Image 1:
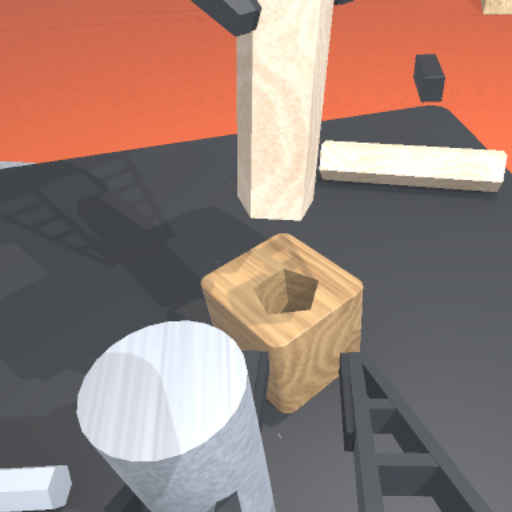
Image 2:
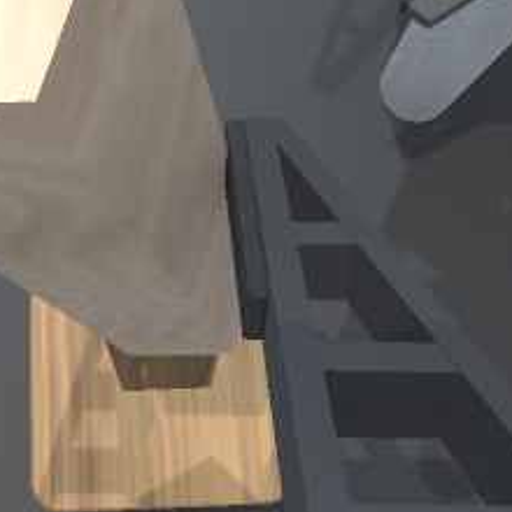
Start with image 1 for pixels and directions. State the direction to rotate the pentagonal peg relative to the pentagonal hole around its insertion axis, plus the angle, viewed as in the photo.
counterclockwise, 3°
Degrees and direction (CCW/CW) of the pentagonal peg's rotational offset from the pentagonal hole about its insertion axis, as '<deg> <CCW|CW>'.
3 CW
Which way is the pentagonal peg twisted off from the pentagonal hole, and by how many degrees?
Clockwise, 3°
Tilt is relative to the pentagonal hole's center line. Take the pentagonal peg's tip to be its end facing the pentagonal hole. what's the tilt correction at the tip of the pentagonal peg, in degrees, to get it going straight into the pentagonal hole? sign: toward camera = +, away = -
-7°
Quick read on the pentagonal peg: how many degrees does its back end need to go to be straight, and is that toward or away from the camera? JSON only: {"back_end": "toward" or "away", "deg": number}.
{"back_end": "toward", "deg": 7}
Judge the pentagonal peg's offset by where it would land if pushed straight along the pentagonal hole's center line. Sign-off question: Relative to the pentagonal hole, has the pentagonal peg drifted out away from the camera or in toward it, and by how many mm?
In toward the camera, 1 mm
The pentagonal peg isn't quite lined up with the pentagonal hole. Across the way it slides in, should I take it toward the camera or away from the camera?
away
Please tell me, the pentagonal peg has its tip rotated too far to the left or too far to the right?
Too far to the left.
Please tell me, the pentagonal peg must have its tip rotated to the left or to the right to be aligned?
To the right.
